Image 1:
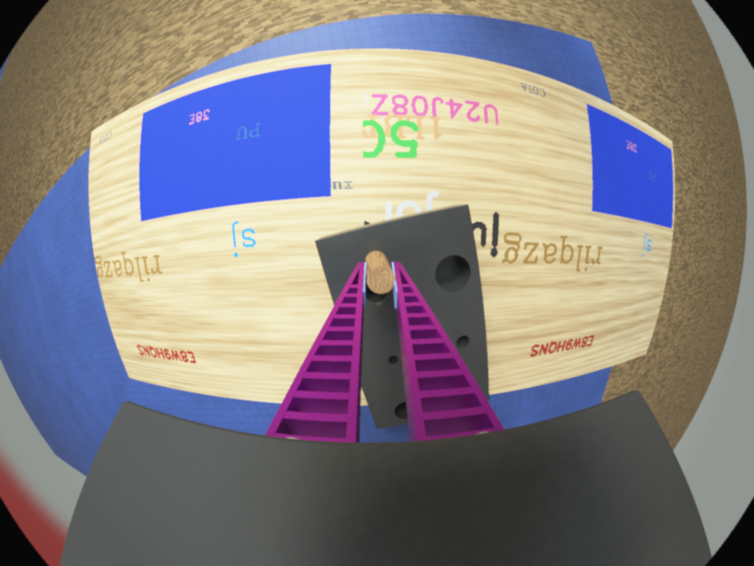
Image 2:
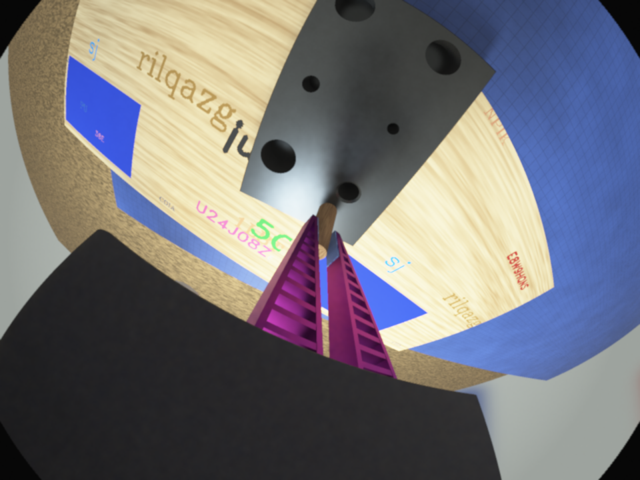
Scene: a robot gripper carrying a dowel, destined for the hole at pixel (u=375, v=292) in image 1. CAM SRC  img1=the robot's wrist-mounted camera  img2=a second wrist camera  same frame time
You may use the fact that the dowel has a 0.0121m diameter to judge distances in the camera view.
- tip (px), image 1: [376, 261]
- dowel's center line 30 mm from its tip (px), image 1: [379, 275]
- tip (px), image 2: [327, 210]
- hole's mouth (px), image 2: [348, 192]
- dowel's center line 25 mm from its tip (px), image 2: [320, 236]
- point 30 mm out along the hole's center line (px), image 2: [343, 223]
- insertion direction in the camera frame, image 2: [0.18, -0.68, 0.71]
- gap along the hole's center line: 1 mm
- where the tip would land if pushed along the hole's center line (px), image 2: [328, 209]
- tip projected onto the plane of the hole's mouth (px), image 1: [375, 261]
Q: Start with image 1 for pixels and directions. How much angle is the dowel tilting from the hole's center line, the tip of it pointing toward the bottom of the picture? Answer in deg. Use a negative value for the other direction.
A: -1
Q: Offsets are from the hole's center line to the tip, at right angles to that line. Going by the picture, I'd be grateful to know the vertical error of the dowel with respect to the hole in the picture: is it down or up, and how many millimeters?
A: Up, 19 mm
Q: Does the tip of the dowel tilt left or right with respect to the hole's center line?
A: left
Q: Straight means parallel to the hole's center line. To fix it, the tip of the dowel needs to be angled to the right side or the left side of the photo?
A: It needs to be angled to the right side.
